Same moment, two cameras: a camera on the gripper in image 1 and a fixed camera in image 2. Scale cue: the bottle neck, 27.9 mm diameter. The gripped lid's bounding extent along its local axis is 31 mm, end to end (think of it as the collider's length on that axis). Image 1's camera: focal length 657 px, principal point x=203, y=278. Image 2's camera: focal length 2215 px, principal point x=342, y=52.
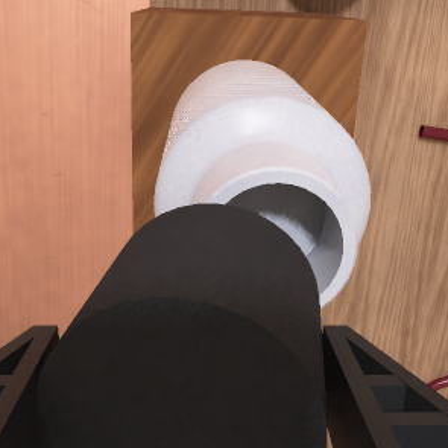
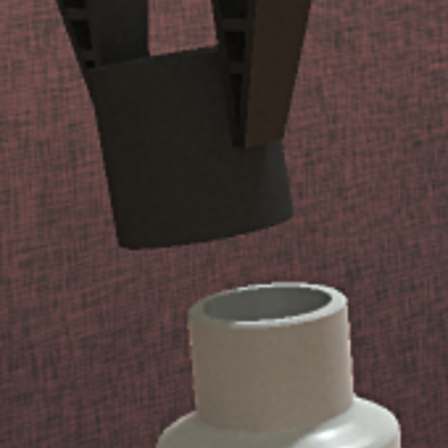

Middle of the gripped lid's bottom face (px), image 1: x=213, y=304
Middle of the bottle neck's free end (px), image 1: x=274, y=250
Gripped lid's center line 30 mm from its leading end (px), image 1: x=179, y=424
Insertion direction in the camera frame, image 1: [0.00, -0.40, 0.92]
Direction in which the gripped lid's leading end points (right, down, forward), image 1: [0.13, -0.39, 0.91]
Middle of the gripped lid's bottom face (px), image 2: x=206, y=230
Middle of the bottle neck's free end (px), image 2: x=267, y=303
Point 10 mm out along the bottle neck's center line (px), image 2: x=262, y=247
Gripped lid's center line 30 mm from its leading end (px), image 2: x=177, y=62
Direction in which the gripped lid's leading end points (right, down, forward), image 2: [0.17, 0.98, 0.05]
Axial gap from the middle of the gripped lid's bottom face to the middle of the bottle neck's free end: 12.6 mm
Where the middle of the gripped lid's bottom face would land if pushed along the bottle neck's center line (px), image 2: x=212, y=300
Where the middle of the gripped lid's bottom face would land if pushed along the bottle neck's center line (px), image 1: x=212, y=271

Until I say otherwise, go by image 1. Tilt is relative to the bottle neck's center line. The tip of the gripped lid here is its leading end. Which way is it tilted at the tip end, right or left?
right

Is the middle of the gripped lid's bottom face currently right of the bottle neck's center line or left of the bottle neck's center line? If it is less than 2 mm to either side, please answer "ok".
Left

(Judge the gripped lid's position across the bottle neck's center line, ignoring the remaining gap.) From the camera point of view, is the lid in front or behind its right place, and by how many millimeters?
Behind, 2.0 mm

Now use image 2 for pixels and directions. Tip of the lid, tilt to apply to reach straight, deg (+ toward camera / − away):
-6°

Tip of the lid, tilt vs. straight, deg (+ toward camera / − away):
6°
